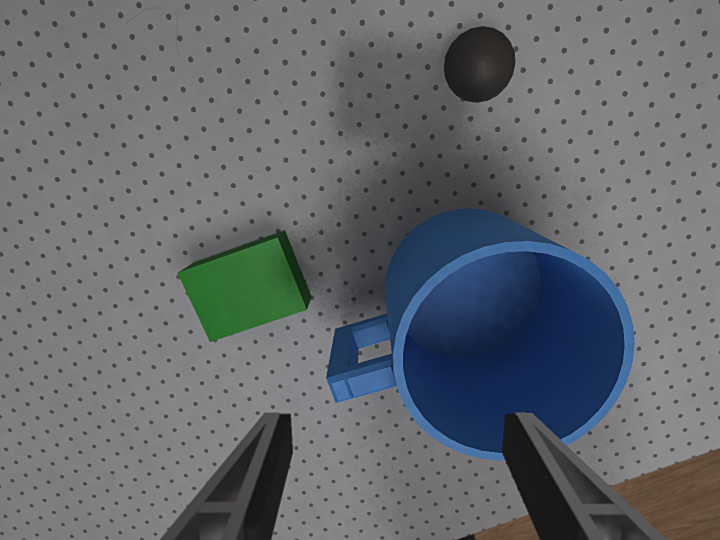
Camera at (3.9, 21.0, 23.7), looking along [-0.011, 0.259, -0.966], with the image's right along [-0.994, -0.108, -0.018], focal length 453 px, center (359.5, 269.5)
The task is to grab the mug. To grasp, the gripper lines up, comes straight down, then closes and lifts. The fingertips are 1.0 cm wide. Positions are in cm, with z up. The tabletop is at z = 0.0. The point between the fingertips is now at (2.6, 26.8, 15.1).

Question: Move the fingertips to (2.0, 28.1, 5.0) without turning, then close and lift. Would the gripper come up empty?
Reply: No.

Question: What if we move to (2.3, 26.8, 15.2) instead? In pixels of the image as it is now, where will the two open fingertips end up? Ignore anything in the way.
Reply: (308, 435) and (519, 435)

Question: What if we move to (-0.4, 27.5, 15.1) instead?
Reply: (428, 474) and (635, 475)

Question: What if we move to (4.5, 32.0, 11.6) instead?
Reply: (241, 500) and (381, 501)

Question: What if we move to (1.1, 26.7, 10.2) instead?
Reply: (366, 342) and (507, 341)

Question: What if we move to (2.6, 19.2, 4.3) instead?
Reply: (349, 105) and (461, 104)

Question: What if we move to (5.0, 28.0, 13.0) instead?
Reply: (215, 411) and (383, 411)

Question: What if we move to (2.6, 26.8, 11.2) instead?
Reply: (313, 352) and (464, 352)
